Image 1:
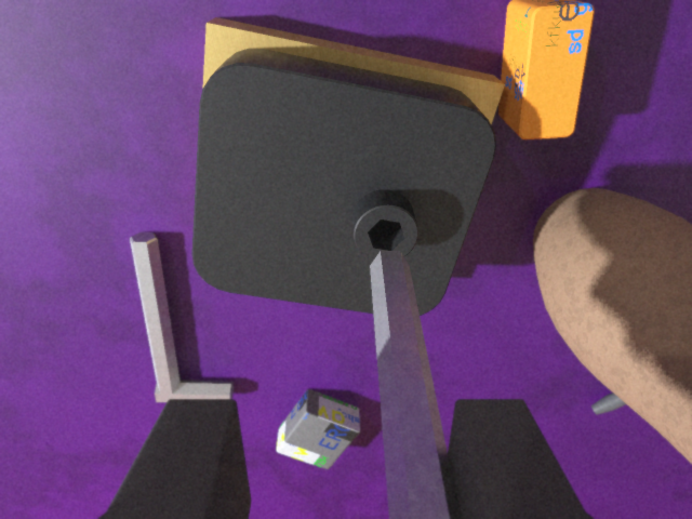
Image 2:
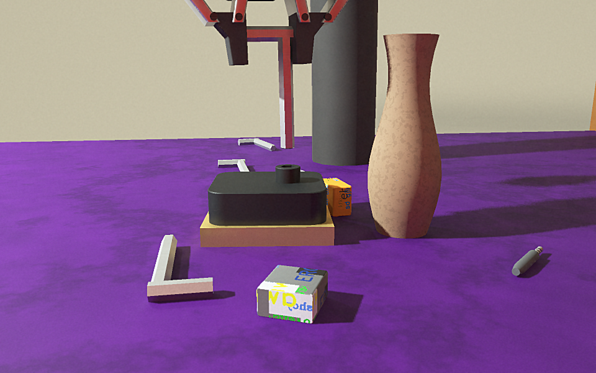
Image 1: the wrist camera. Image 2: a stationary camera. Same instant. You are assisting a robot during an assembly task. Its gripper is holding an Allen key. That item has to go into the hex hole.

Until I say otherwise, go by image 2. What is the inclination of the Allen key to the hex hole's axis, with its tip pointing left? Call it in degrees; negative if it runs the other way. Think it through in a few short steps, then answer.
Tip at (287, 148)
50 mm back along its center line: (285, 72)
If it were straight, that would be at (287, 72)
The difference has a component of 1.6 px left
At about 1.52 px/mm, that's 1.6 / 1.52 = 1.1 mm
Its tail end leans asin(1.1 / 50) = 1° that way, so its tip points right
So: -1

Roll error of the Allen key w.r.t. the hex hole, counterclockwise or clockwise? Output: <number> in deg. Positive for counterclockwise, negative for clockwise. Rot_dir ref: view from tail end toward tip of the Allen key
+11

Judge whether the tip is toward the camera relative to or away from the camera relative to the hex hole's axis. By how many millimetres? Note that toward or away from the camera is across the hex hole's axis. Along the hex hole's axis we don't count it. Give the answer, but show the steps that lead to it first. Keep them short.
Image 2: tip at (287, 148), hex hole at (287, 166)
Image 1: tip at (389, 264), hex hole at (386, 235)
Let g be the gap along the axis, d the offset away from image 2's camera, and s the offset to the right in image 2
s ≈ 0.0 mm
In image 2 it looks 12.4 mm out along the axis: 0.98 g + 0.19 d = 12.4
In image 1 it looks 7.1 mm out along the axis: 0.49 g - 0.8 d + 0.34 s = 7.1
Solving: g = 12.8 mm, d = -1.0 mm
So: toward, 1.0 mm
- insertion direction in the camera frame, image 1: [-0.02, -0.52, 0.86]
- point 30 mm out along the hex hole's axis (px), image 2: (287, 122)
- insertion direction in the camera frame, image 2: [0.00, 0.97, 0.23]
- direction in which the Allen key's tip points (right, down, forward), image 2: [0.02, 0.97, 0.22]
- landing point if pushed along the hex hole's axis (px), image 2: (287, 166)
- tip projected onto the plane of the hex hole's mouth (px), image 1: (385, 239)

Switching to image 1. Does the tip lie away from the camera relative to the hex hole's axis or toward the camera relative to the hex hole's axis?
away

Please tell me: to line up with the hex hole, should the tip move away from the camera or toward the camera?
toward
